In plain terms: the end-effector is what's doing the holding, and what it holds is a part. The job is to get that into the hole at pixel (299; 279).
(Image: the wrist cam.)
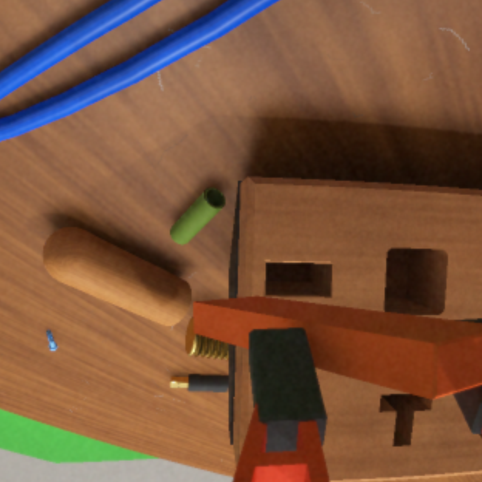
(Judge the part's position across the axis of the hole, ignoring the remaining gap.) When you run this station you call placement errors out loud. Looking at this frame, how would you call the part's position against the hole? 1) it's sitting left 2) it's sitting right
1

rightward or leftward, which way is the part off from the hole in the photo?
leftward

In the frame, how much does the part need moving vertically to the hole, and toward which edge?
5.0 mm, toward the top edge

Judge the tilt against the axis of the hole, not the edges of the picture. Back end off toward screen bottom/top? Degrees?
Toward screen top, 4°

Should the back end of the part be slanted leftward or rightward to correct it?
It should be slanted leftward.

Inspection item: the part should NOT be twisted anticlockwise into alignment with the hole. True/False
True

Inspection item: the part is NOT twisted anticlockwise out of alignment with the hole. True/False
False

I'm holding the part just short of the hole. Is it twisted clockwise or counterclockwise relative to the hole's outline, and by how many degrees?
Counterclockwise, 3 degrees.
